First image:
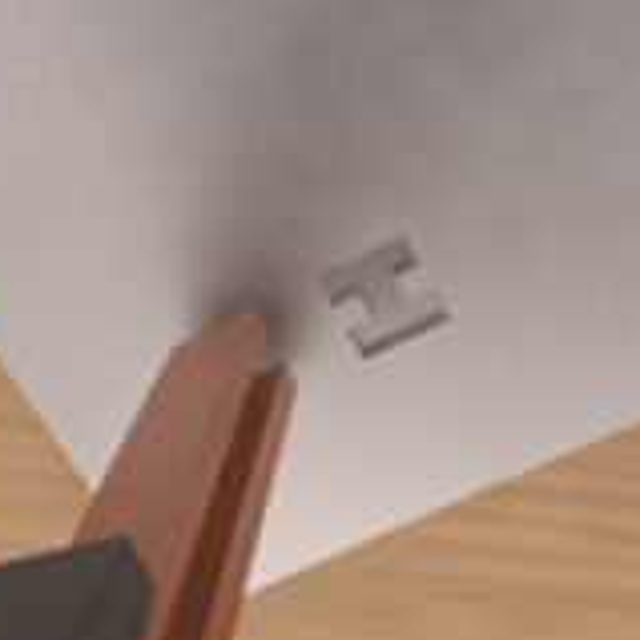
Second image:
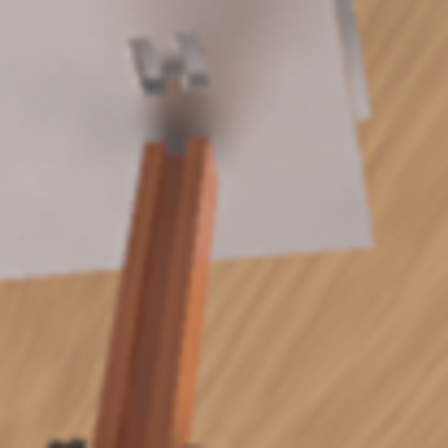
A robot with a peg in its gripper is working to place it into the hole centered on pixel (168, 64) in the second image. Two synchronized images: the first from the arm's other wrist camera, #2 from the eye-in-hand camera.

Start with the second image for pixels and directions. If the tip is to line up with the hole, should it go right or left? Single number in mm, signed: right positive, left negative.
-3.6
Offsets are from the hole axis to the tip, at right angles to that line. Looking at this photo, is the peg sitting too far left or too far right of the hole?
It's sitting too far right.
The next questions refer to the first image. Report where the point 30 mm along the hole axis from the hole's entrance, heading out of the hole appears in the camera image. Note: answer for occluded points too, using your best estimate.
(369, 432)
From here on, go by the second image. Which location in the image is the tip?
(182, 160)
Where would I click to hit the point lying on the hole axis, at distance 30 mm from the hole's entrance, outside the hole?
(142, 225)
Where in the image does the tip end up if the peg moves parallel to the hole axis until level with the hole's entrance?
(183, 151)
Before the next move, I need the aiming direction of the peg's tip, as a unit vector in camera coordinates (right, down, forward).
[0.13, -0.79, 0.60]
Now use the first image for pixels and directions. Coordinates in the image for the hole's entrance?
(382, 298)
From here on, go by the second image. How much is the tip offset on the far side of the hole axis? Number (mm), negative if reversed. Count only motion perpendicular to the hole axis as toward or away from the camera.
+14.2
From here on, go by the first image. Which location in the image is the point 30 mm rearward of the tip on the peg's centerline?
(177, 515)
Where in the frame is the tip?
(236, 363)
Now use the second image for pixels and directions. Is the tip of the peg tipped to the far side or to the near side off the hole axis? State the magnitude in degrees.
0°
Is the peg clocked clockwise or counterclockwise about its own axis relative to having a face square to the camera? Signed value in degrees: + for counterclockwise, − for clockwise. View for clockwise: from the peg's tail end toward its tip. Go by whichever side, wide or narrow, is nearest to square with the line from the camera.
+16
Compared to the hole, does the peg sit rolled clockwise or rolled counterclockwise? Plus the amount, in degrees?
Clockwise, 2°
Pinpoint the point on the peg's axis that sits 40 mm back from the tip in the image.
(149, 393)
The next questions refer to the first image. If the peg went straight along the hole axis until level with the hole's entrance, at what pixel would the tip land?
(239, 355)
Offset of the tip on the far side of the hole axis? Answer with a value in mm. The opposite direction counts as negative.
+9.0
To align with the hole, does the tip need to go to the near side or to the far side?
Near side
